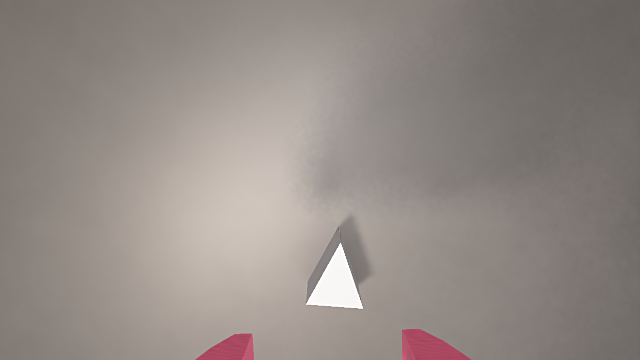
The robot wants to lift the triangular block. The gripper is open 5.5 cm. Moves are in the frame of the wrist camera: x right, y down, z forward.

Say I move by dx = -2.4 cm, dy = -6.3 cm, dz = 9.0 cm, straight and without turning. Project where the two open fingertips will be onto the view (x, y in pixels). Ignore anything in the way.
[238, 176] and [331, 174]

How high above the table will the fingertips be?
0.7 cm

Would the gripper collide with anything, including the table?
No

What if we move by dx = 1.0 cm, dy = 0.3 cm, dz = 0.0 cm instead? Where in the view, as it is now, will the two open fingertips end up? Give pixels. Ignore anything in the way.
[281, 353] and [429, 349]

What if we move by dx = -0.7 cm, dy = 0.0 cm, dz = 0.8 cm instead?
[240, 337] and [380, 333]

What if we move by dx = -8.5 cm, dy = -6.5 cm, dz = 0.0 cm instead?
[24, 171] and [172, 166]

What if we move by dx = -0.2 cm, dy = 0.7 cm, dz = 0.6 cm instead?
[249, 358] and [393, 354]
